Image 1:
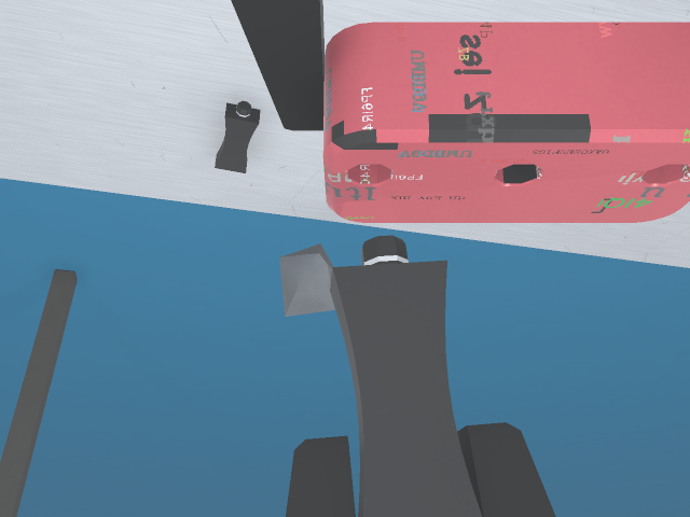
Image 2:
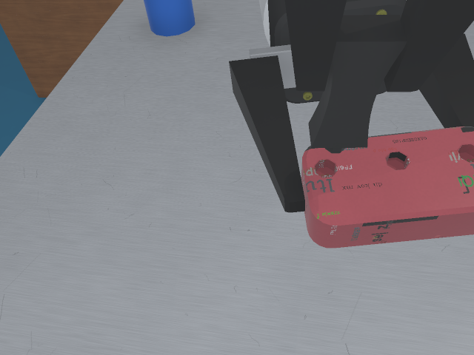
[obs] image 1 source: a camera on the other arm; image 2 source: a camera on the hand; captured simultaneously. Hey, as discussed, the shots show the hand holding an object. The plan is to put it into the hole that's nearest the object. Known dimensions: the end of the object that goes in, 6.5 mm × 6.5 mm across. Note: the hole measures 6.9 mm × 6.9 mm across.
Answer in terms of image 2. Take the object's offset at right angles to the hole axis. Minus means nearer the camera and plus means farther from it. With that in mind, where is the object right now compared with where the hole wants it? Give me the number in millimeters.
+1.0 mm
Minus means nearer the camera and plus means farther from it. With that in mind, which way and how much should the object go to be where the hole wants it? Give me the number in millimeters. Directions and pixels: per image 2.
-1.0 mm
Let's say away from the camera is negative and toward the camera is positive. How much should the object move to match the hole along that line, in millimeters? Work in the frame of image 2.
+1.0 mm
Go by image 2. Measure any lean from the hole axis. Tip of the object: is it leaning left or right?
Left.
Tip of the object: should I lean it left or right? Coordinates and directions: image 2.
Right.
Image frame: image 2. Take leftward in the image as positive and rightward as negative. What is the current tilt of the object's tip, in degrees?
4°
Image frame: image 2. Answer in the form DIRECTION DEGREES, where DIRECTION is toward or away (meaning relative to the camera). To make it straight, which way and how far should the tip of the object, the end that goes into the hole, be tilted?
away 4
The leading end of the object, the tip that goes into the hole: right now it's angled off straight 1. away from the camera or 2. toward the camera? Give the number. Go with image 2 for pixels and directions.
2
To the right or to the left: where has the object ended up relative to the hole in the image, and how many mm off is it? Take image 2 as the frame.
To the right, 1.6 mm
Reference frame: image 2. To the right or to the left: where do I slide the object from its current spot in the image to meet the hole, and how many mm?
To the left, 1.6 mm
